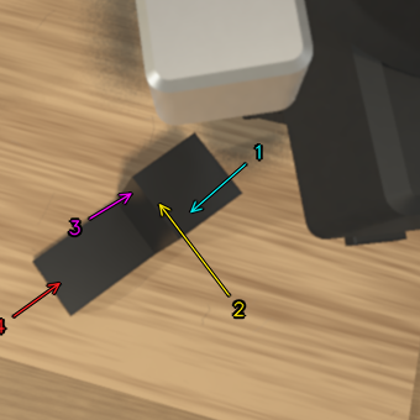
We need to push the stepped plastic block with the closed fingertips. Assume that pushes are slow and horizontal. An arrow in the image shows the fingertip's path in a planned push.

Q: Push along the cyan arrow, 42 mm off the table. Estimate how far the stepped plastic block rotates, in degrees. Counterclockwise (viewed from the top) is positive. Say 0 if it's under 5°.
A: -29
